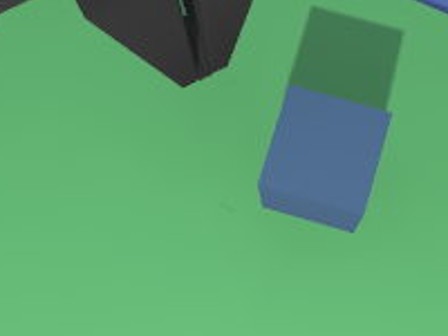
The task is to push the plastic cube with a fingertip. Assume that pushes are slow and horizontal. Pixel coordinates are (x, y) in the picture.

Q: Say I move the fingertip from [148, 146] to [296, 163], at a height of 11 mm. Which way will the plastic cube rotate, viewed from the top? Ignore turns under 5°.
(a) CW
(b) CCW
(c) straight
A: c
